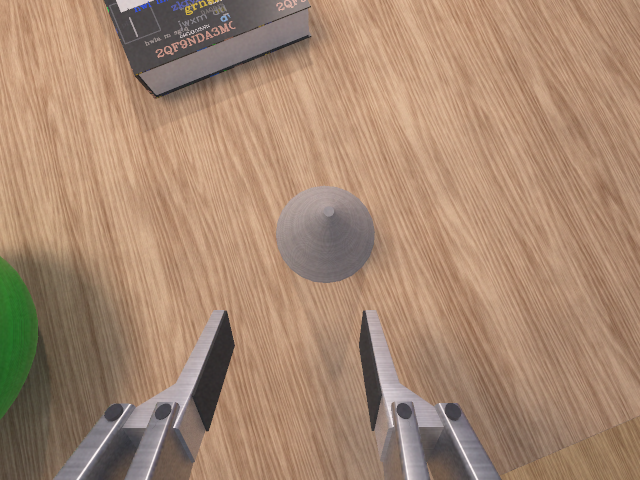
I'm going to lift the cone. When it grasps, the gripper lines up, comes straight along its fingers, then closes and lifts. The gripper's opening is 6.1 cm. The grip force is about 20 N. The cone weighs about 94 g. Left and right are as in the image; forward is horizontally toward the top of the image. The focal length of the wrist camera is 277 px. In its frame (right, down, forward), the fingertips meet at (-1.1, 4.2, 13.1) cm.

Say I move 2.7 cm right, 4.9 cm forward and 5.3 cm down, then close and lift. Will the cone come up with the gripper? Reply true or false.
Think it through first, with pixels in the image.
Open fingertips: (298, 242) and (386, 242)
Their height above the table: 2.1 cm
Way in: a finger hits the cone at (297, 243).
Answer: false

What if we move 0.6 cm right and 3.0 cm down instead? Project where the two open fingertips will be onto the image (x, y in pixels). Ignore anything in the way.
(258, 320) and (363, 320)

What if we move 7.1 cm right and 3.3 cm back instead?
(384, 402) and (518, 402)

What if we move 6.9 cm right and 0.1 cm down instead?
(377, 328) and (504, 328)

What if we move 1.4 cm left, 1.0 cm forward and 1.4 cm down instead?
(214, 304) and (330, 305)

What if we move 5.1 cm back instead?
(225, 449) and (363, 448)

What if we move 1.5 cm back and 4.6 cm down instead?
(252, 342) and (350, 342)

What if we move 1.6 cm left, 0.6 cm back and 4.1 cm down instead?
(224, 328) and (323, 328)

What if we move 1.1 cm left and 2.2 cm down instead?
(224, 322) and (334, 322)
